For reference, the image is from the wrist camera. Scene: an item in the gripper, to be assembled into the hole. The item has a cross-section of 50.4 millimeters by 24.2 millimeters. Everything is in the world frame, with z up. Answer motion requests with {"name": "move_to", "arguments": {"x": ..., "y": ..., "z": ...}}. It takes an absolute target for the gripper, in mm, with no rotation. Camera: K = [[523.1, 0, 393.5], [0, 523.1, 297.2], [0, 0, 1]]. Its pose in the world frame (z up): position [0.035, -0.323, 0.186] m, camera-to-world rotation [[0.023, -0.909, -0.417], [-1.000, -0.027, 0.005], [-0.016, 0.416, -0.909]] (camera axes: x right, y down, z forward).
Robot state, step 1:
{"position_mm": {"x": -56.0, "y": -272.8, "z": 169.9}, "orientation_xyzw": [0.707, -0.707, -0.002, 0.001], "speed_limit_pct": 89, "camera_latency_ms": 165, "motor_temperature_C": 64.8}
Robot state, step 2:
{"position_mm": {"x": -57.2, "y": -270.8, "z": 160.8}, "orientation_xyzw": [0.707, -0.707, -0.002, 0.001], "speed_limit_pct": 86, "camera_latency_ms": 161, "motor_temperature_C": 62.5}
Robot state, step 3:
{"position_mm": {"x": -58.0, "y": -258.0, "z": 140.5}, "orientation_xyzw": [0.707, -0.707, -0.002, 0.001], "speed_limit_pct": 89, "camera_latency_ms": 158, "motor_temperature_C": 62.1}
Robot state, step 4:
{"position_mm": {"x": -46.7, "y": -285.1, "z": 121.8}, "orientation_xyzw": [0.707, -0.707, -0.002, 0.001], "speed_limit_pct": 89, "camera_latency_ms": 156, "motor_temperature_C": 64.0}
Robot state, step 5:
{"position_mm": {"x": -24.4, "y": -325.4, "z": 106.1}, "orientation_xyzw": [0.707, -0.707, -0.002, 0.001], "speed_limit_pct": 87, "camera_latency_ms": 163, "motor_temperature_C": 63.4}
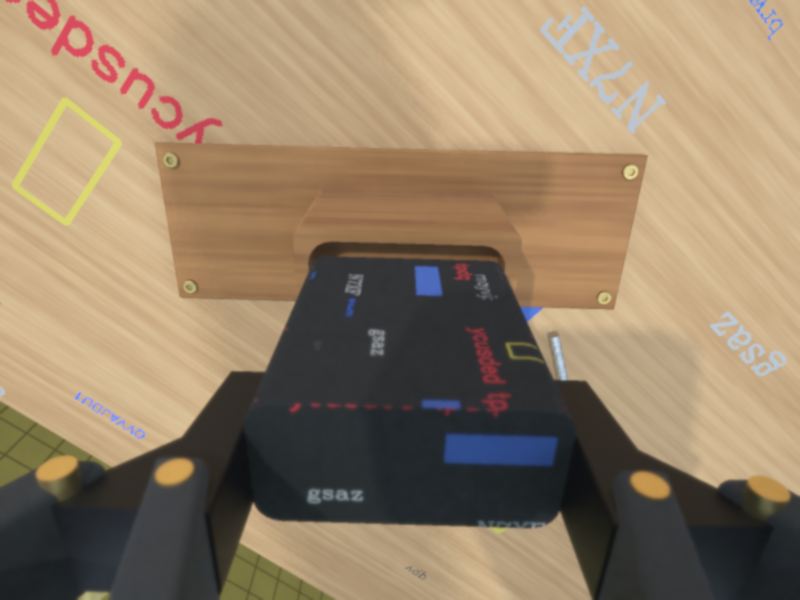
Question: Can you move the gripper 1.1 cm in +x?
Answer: {"name": "move_to", "arguments": {"x": -13.4, "y": -325.4, "z": 106.1}}
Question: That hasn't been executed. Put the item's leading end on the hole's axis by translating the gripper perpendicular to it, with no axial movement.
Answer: {"name": "move_to", "arguments": {"x": -26.6, "y": -325.4, "z": 106.1}}
